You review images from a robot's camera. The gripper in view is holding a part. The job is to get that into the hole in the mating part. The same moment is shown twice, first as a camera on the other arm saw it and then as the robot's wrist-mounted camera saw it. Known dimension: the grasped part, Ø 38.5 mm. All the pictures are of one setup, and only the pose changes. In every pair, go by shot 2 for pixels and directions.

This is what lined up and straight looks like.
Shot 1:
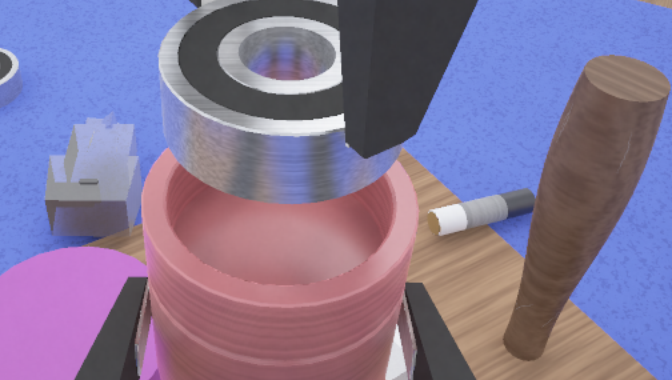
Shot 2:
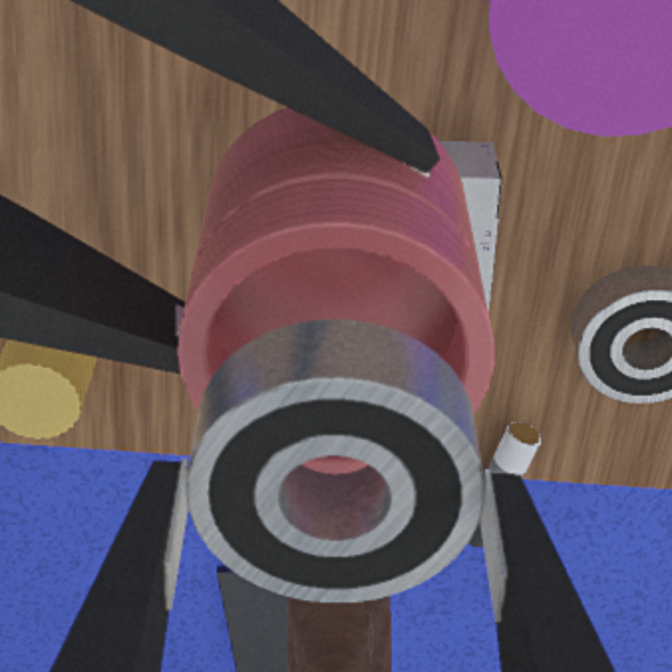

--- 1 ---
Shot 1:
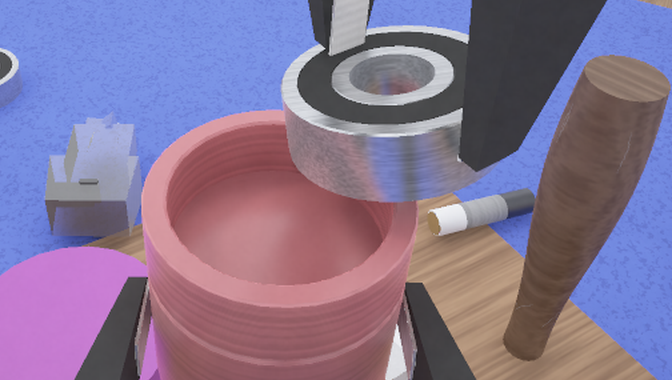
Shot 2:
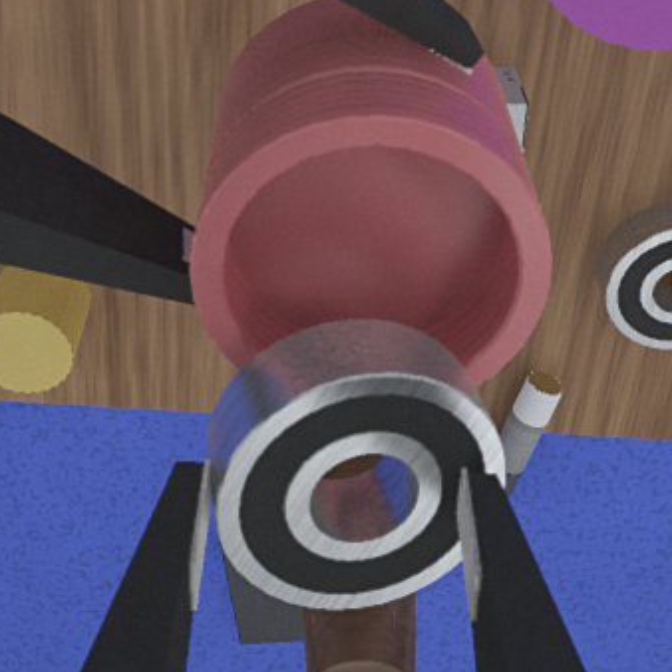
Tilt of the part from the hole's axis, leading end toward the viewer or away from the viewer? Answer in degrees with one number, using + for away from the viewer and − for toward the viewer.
+3

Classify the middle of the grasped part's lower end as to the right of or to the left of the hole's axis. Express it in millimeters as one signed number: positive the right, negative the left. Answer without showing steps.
-4.6
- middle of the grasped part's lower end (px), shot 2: (343, 437)
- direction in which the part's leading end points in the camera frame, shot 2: [-0.19, -0.44, 0.88]

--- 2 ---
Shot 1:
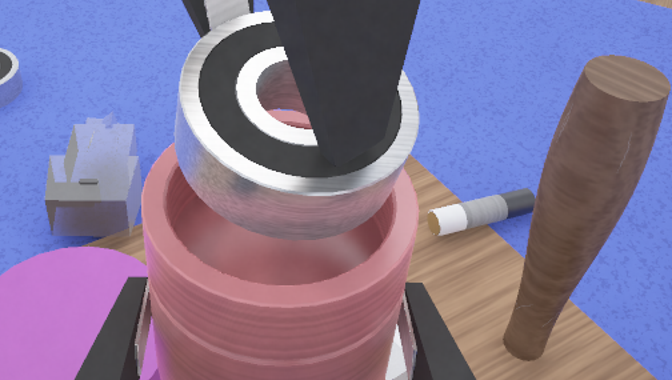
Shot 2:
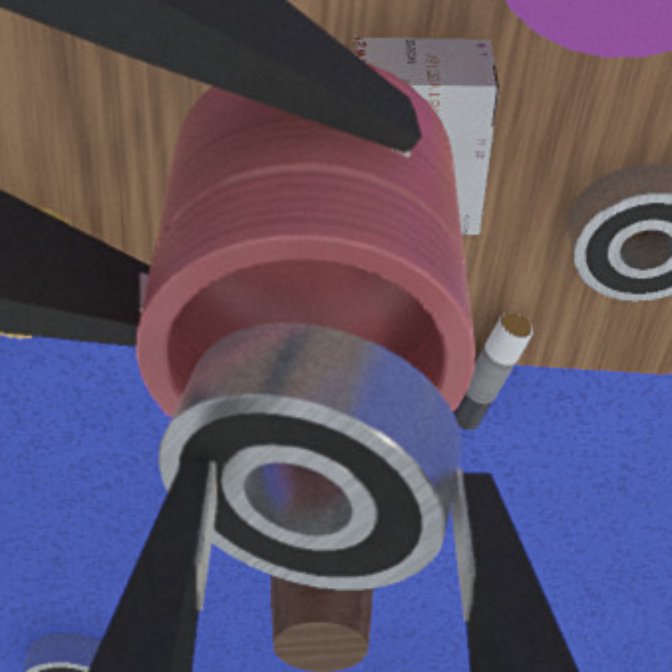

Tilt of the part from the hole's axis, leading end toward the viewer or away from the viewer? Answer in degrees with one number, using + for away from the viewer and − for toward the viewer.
0

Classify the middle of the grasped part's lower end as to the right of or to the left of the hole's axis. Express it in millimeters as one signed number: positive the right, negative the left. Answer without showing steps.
+2.8
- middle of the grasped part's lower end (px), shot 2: (322, 425)
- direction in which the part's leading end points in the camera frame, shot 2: [0.27, -0.61, 0.75]

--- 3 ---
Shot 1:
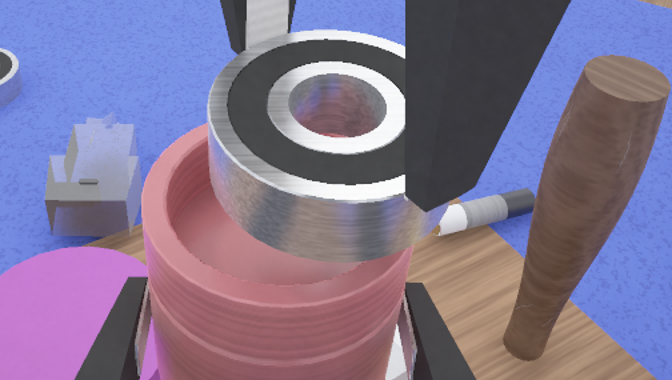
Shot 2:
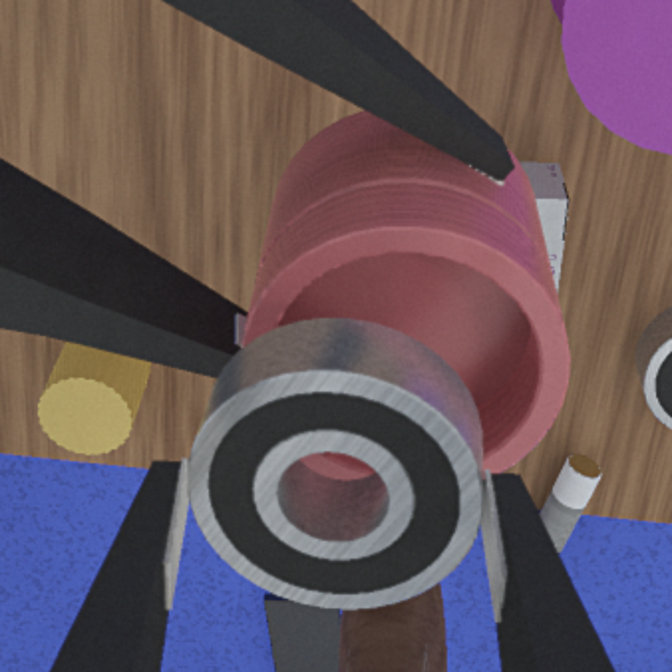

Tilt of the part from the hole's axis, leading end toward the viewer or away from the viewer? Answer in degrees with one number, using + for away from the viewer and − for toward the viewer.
+2

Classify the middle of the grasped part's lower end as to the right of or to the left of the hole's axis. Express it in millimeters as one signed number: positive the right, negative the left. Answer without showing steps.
-8.4
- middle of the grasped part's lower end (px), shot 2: (342, 437)
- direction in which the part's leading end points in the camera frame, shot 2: [0.12, -0.42, 0.90]

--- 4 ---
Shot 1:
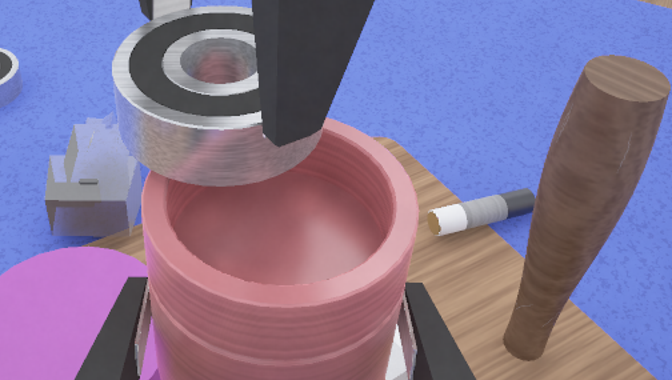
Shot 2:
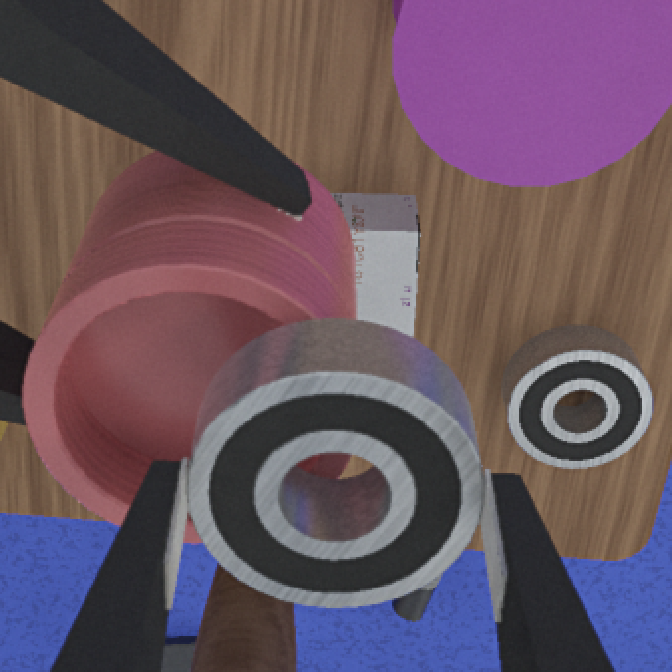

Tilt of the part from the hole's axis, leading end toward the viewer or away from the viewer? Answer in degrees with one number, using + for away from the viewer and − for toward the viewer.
0

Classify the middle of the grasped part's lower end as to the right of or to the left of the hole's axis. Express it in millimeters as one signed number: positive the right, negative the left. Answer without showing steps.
+20.4
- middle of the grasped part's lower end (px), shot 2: (335, 436)
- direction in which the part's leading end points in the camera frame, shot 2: [0.02, -0.43, 0.90]

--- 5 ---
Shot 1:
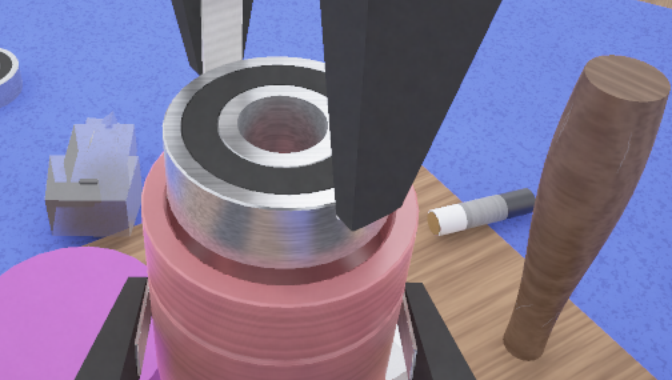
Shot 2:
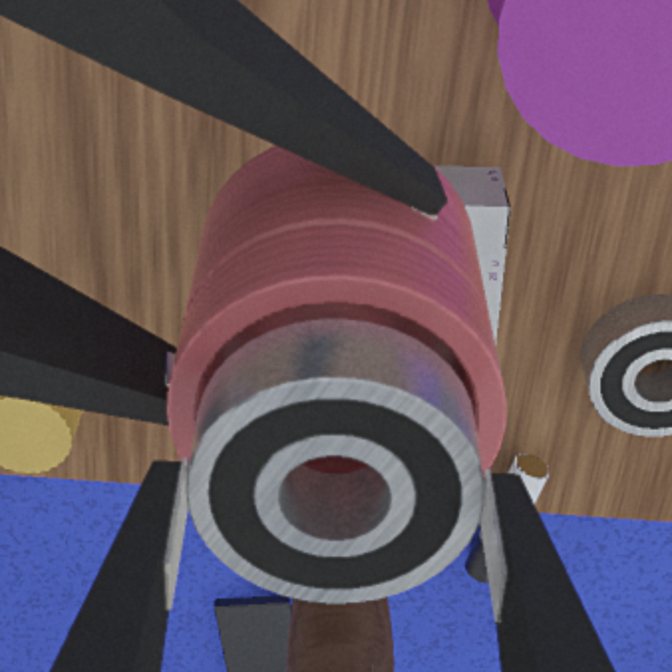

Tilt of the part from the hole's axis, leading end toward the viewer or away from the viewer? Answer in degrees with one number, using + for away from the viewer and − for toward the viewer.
0

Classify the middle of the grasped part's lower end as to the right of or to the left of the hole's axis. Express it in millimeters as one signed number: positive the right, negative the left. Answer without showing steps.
-0.1
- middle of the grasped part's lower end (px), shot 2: (335, 433)
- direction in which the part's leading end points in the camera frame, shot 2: [0.03, -0.48, 0.88]
